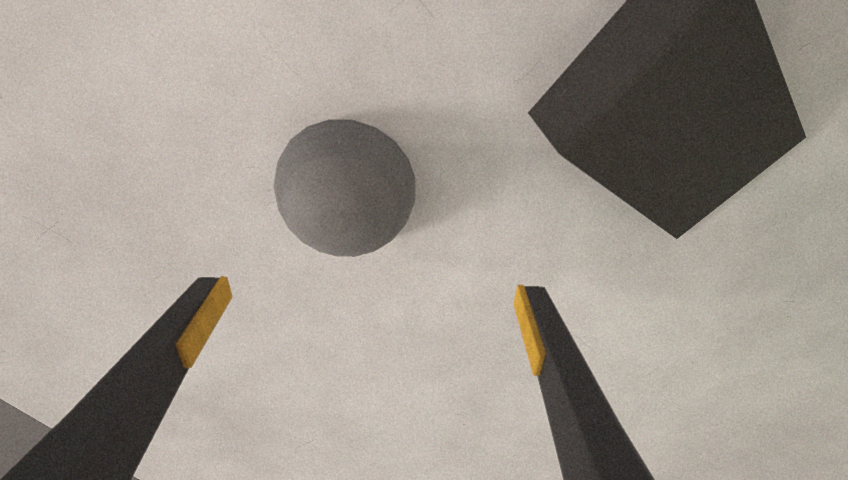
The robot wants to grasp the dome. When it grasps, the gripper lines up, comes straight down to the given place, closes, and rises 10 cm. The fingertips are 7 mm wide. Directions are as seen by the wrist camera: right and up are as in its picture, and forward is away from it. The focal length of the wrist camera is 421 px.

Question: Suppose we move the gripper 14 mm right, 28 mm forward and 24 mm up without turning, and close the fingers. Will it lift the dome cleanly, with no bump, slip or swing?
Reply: No

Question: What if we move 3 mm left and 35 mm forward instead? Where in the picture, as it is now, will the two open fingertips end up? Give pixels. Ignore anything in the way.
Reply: [268, 275] and [485, 281]

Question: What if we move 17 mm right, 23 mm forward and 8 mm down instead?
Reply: [317, 304] and [552, 310]
